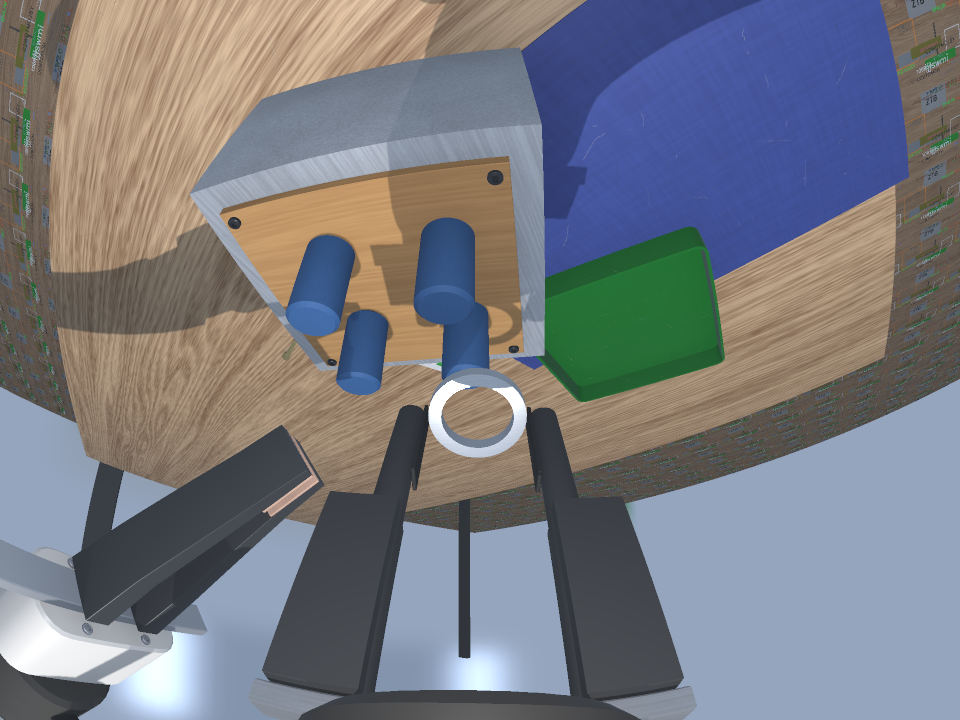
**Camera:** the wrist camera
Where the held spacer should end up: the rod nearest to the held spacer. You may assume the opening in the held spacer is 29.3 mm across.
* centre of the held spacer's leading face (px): (477, 410)
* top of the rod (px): (465, 379)
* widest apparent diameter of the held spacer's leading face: 95 px
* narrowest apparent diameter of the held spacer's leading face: 81 px
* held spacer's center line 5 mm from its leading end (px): (477, 417)
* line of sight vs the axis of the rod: 61°
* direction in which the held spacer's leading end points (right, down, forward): [0.00, -0.41, 0.91]
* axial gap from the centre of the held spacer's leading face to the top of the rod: 16.8 mm
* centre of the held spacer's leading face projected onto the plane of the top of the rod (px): (477, 375)
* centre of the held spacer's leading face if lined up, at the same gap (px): (465, 414)
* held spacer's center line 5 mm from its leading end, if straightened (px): (477, 421)
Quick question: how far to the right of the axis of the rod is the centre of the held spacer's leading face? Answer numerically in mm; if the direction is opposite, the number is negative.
+5.2
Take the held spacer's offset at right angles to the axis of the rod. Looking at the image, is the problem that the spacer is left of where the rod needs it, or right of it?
It's right of it.
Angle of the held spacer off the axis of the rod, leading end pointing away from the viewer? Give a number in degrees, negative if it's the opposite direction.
+34
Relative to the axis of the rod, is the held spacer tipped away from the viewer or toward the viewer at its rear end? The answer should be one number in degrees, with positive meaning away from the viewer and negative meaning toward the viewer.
-34
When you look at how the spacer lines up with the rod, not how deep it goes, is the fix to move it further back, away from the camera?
Yes
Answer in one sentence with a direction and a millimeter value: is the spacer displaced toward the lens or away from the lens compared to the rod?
It is displaced 3.9 mm toward the lens.
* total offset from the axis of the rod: 6.5 mm
